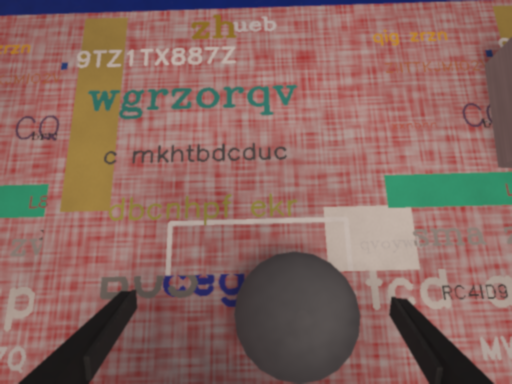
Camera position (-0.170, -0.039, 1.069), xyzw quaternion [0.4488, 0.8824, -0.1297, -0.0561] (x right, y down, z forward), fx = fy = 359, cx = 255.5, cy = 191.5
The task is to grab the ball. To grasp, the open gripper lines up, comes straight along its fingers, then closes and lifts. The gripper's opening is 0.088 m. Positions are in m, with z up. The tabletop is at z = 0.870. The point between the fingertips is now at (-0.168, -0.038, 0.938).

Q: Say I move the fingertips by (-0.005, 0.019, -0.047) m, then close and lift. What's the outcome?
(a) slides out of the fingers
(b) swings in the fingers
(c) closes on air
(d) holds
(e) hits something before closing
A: d

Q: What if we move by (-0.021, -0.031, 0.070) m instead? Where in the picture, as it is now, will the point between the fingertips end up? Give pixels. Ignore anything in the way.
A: (195, 113)

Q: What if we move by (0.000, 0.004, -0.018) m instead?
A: (269, 307)
